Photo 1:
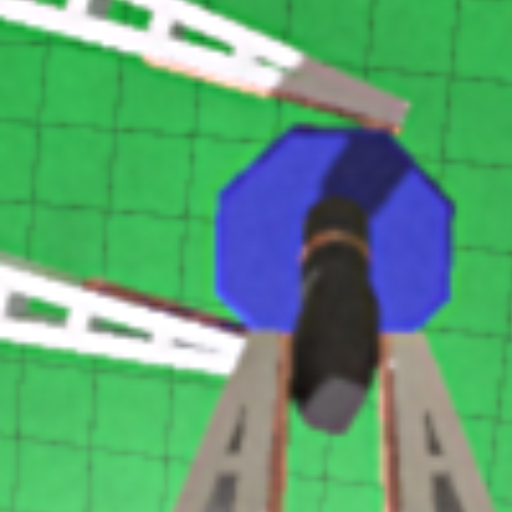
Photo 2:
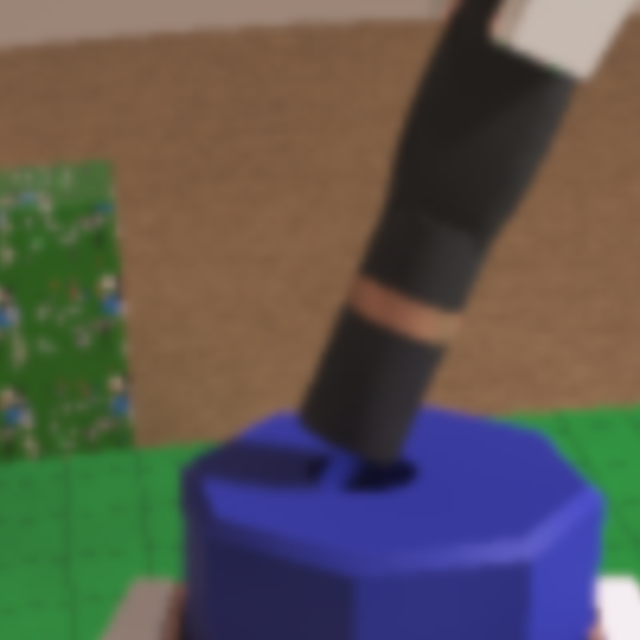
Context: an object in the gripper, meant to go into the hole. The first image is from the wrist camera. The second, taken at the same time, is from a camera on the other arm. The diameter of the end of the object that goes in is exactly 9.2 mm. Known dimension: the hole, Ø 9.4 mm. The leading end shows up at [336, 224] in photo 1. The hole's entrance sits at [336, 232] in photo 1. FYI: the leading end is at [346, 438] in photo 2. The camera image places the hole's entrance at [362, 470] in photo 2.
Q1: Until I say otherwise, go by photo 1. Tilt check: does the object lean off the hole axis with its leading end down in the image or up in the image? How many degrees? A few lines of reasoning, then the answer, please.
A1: Leading end at [336, 224]
30 mm back along its center line: [334, 343]
If it were straight, that would be at [337, 247]
The difference has a component of 98.6 px down in the image
At about 8.6 px/mm, that's 98.6 / 8.6 = 11.5 mm
Its back end leans asin(11.5 / 30) = 23° that way, so its leading end points up in the image
Answer: Up, 23 deg
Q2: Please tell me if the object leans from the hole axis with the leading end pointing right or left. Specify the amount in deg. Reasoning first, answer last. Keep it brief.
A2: Leading end at [336, 224]
30 mm back along its center line: [334, 343]
If it were straight, that would be at [337, 247]
The difference has a component of 3.1 px left
At about 8.69 px/mm, that's 3.1 / 8.69 = 0.4 mm
Its back end leans asin(0.4 / 30) = 1° that way, so its leading end points right
Answer: Right, 1 deg
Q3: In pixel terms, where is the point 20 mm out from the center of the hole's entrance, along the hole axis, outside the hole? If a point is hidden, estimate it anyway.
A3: [338, 247]
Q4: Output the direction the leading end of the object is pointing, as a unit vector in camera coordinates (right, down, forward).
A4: [-0.01, -0.55, 0.83]
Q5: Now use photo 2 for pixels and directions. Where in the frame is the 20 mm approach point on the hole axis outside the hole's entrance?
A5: [365, 237]
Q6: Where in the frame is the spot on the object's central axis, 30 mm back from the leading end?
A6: [491, 100]
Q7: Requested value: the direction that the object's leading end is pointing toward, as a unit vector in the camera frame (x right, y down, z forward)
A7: [-0.38, 0.85, 0.35]
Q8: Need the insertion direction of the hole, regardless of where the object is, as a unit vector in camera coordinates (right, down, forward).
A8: [-0.02, 0.88, 0.48]
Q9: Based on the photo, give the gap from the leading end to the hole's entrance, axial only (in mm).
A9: 3.1 mm
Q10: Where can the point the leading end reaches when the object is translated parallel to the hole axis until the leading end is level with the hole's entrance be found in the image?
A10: [346, 473]
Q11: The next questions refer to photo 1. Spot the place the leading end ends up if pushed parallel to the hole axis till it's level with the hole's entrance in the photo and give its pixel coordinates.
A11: [336, 222]
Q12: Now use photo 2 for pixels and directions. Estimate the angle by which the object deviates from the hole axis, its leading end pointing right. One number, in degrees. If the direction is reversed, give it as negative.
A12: -22
